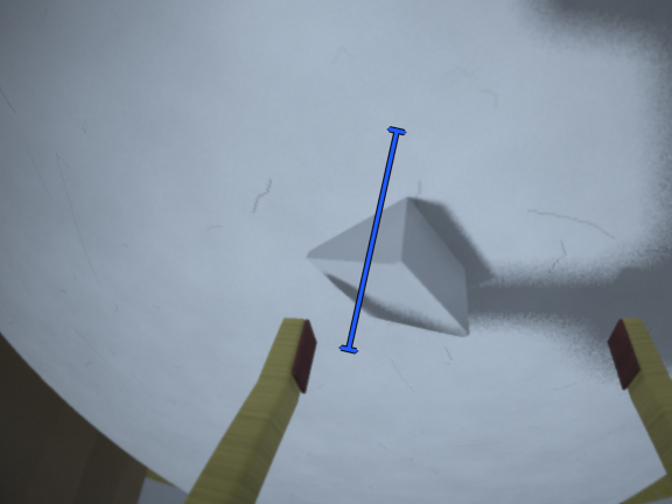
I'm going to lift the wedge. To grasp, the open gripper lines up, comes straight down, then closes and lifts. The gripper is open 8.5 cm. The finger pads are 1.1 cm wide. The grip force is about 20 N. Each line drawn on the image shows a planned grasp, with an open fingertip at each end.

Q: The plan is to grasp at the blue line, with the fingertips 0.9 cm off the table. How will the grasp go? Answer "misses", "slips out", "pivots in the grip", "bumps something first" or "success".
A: slips out
